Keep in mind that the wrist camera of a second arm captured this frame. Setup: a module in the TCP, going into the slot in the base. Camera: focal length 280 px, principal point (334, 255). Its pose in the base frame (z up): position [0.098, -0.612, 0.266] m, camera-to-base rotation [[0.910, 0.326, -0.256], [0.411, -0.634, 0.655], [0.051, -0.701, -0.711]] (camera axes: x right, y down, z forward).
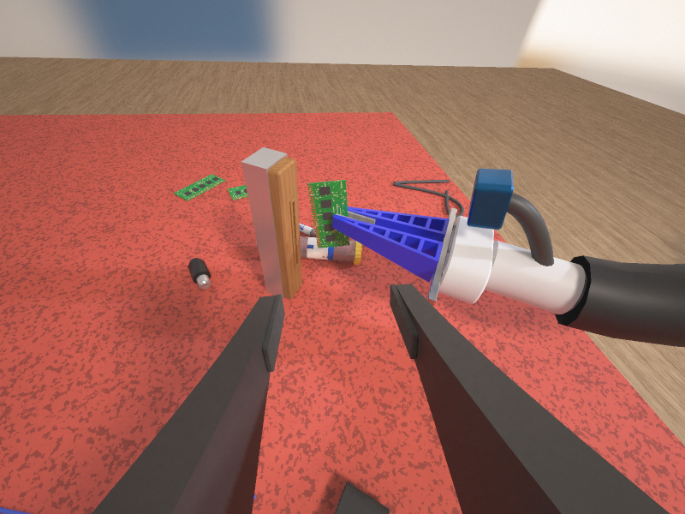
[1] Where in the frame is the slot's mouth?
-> (295, 236)
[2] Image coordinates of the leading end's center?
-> (313, 218)
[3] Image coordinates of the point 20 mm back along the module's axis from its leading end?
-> (333, 216)
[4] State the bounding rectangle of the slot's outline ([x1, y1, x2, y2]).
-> [292, 201, 298, 265]
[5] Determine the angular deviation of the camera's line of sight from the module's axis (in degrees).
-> 85
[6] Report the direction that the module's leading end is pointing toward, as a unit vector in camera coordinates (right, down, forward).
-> [-1.00, 0.09, 0.03]
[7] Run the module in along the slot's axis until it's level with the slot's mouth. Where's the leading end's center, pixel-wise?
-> (308, 217)
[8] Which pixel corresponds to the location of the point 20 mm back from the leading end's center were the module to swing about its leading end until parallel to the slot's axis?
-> (331, 224)
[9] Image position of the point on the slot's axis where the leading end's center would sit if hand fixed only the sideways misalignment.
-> (300, 238)
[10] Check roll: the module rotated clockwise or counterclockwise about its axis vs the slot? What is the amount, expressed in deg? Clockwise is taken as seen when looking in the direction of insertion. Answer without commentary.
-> 1° clockwise
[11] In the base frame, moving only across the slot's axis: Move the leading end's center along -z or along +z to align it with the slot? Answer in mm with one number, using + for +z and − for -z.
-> -5.8
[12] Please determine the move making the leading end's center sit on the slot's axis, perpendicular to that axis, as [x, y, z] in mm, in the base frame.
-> [0.0, -25.4, -5.8]
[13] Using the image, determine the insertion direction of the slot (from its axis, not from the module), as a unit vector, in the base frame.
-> [-1.00, 0.00, 0.00]
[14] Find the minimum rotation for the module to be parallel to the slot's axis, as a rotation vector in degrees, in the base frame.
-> [0, 8, -27]
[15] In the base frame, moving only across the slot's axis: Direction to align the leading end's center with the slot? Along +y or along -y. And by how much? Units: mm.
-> 25.4 mm -y
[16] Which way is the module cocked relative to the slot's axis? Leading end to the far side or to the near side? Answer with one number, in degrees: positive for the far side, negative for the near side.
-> -15
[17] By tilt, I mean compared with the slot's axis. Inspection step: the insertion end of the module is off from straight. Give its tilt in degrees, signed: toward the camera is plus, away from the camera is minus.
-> 15°
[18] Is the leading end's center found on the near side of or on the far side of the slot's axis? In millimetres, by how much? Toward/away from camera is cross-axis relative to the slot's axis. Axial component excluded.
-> Unclear from this view: somewhere between 10.0 mm to the far side and 20.0 mm to the far side. A closer look or another angle would help.
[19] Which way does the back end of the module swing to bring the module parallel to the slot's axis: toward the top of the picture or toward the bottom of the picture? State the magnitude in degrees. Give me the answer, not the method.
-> 24° down
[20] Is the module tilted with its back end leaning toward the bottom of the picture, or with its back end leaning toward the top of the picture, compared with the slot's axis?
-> up
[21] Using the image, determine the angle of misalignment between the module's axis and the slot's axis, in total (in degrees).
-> 28
